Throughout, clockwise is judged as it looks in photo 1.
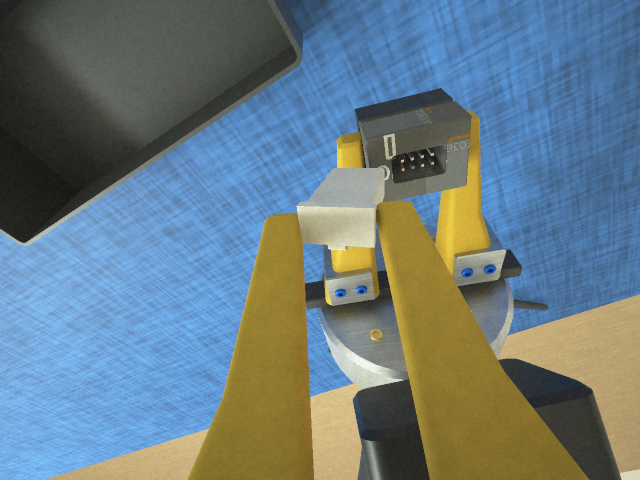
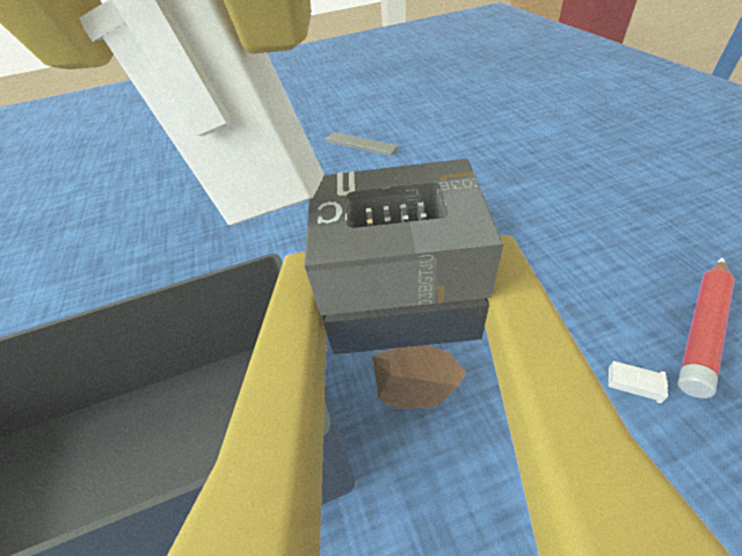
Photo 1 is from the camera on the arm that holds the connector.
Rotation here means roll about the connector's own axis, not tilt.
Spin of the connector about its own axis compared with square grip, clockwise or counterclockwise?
clockwise
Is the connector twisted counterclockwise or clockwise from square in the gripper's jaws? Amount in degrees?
clockwise, 2°
